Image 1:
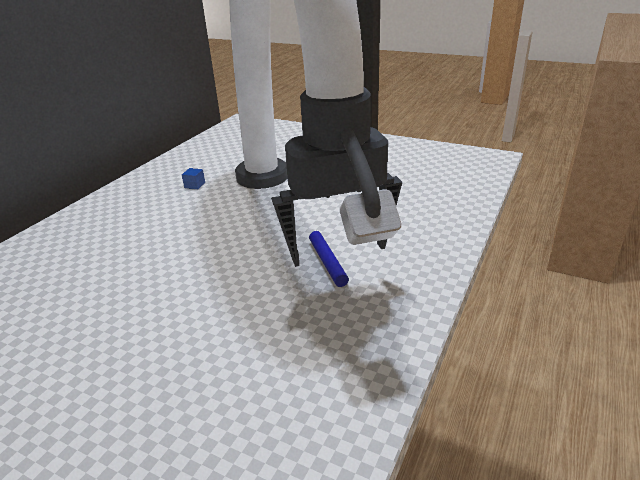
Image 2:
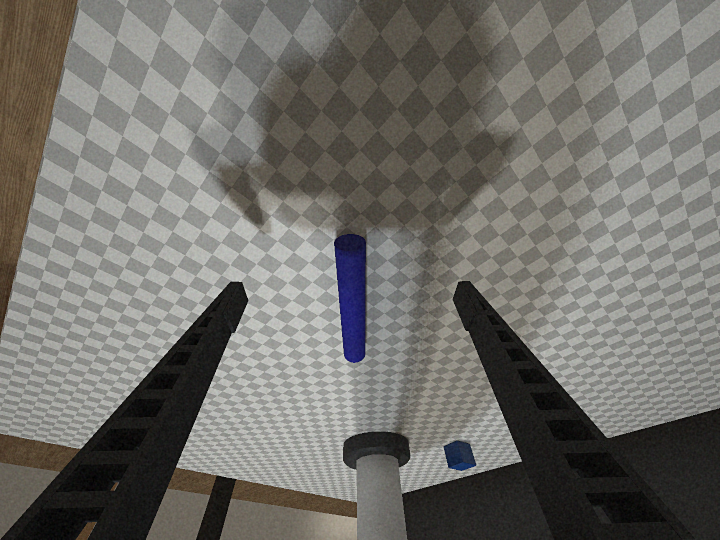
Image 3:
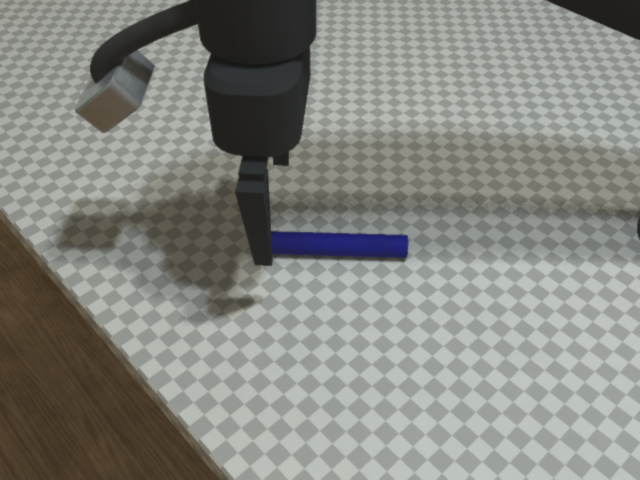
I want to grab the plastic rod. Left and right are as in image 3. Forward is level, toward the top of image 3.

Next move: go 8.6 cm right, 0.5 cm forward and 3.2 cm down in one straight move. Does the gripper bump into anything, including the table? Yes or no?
No
